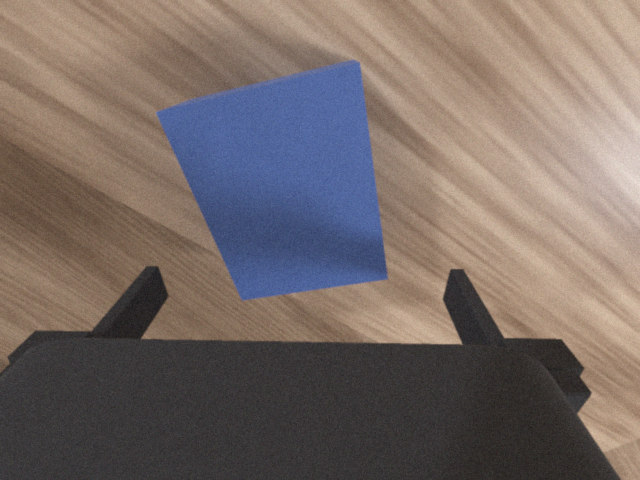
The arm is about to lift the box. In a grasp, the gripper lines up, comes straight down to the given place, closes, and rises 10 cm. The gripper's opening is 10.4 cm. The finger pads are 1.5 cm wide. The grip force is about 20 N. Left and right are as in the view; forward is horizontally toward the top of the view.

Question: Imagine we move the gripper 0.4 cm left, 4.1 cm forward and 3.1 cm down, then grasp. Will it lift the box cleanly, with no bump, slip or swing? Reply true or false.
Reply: true

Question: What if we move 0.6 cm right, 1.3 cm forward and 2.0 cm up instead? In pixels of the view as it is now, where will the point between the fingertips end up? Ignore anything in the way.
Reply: (315, 291)
